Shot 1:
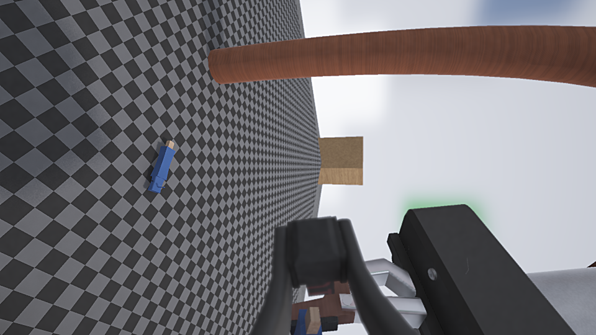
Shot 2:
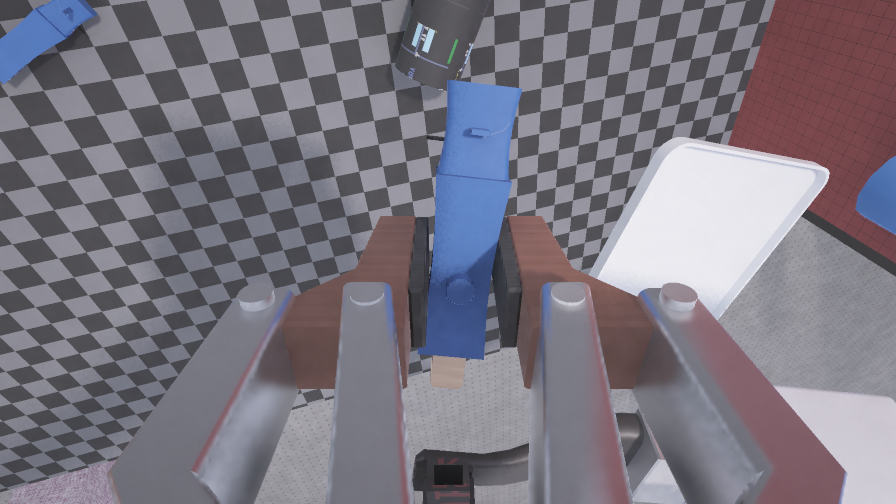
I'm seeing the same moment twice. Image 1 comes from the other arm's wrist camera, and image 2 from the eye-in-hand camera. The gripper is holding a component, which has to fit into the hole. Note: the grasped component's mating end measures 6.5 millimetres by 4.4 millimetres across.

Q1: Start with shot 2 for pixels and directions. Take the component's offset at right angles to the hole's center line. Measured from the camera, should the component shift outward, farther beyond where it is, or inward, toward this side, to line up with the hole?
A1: Inward
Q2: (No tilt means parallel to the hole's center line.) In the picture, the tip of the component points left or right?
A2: left
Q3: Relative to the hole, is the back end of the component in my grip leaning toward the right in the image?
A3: Yes
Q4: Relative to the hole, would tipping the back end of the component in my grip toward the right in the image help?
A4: No
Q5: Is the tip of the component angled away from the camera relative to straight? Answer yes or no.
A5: no
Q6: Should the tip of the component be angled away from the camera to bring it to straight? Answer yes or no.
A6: yes
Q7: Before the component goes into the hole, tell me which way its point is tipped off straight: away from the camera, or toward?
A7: Toward
